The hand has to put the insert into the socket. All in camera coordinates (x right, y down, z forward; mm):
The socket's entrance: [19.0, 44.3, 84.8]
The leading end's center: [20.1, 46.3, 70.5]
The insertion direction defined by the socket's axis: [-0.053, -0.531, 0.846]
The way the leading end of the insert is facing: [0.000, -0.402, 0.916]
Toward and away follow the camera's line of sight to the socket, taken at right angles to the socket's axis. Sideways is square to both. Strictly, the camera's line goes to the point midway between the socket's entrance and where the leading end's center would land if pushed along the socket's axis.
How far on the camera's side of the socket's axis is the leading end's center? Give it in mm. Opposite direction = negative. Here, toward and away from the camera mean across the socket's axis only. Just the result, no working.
5.6

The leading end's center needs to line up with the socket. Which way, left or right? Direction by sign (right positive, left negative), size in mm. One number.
-1.9

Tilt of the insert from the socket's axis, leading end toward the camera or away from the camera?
away

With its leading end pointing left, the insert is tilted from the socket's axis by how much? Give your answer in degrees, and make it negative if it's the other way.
-0.7
